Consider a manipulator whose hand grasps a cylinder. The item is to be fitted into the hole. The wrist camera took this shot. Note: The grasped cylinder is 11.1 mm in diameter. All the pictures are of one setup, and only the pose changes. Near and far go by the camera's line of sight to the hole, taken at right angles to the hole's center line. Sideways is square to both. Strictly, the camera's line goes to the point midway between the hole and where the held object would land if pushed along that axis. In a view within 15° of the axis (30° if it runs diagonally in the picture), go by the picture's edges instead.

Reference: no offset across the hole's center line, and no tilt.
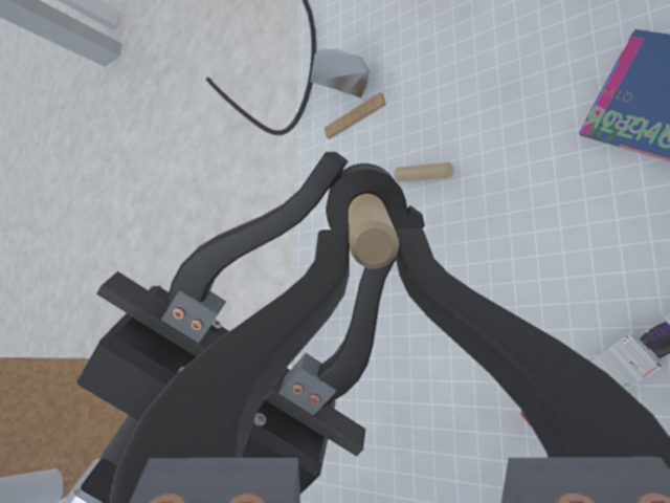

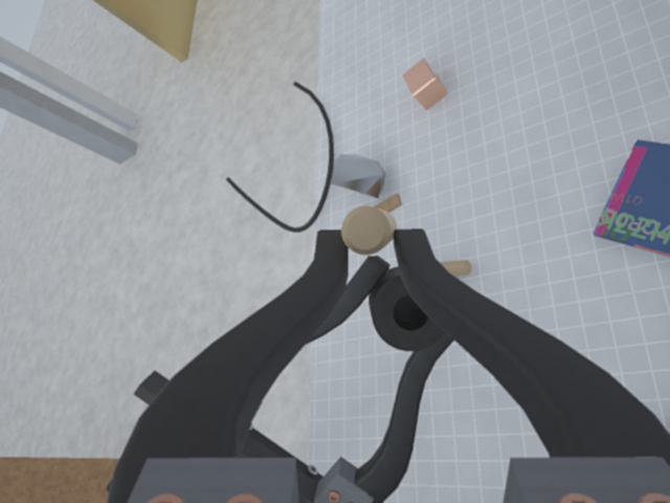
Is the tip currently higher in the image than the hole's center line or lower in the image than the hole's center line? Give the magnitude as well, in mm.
27.3 mm higher
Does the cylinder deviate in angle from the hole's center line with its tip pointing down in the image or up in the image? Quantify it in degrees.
1 degree down
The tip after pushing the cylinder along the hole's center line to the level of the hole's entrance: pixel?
(378, 227)

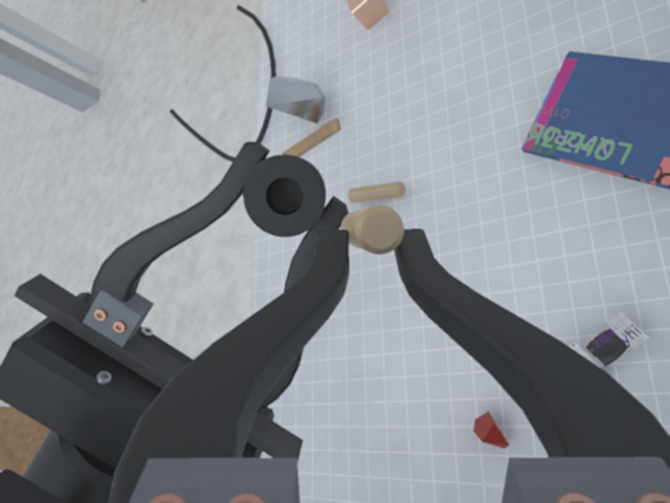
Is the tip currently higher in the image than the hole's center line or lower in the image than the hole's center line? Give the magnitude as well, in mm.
9.9 mm lower
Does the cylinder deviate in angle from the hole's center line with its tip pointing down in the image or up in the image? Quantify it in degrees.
7 degrees down
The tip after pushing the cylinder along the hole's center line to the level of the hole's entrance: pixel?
(358, 228)

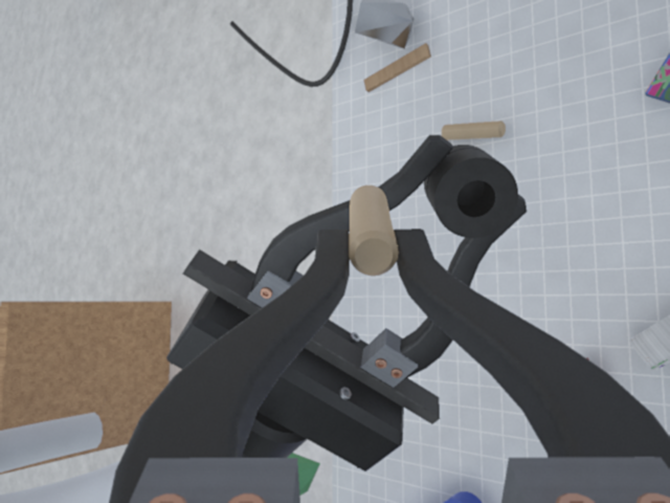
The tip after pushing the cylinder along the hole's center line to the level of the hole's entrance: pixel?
(368, 201)

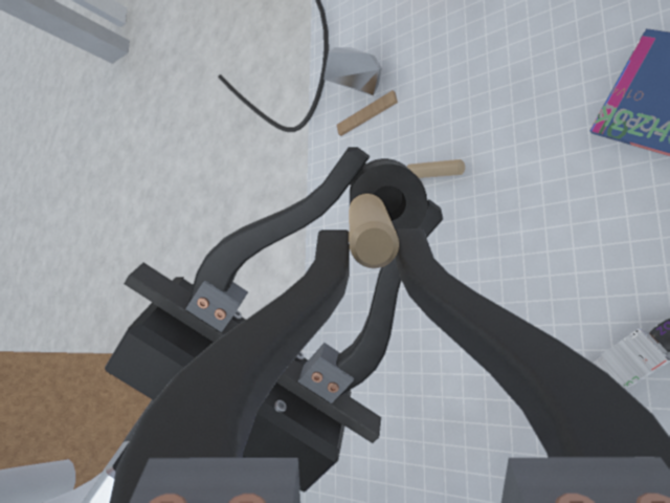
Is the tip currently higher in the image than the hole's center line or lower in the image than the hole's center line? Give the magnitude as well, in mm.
1.0 mm lower
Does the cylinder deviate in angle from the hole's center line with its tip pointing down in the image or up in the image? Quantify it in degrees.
0 degrees
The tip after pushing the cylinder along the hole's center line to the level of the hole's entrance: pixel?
(365, 206)

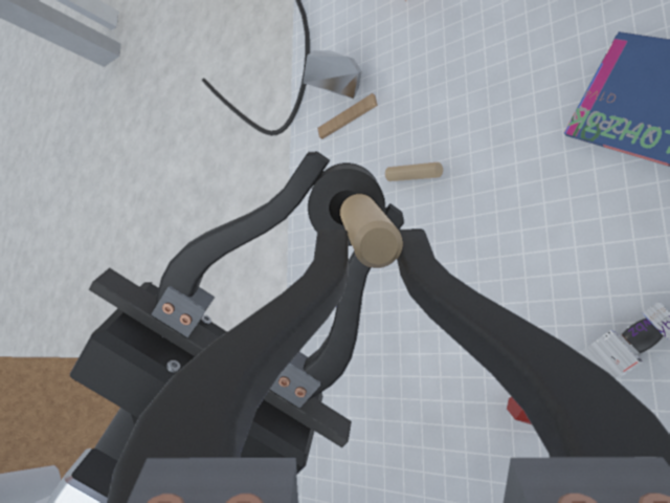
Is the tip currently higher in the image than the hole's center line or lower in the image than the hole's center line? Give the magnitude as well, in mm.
0.3 mm higher
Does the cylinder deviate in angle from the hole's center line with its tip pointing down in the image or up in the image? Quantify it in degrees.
0 degrees
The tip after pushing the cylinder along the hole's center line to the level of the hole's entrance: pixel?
(357, 207)

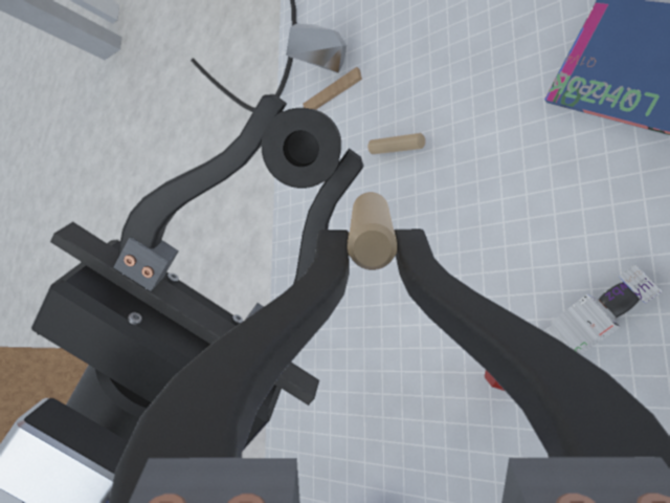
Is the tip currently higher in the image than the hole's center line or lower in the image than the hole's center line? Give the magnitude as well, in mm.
17.5 mm lower
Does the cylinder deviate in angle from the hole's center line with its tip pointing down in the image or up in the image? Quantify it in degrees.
1 degree up
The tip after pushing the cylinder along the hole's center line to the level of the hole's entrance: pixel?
(369, 203)

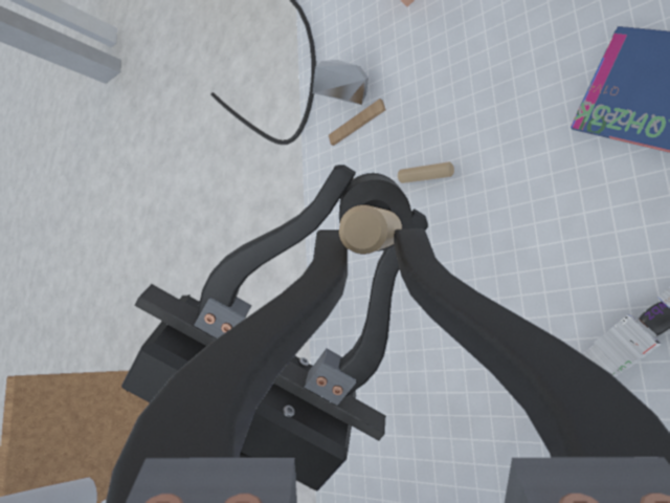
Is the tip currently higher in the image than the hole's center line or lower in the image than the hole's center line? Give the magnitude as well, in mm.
0.0 mm
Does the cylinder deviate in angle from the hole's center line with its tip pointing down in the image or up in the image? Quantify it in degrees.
12 degrees down
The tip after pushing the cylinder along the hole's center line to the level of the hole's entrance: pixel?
(379, 216)
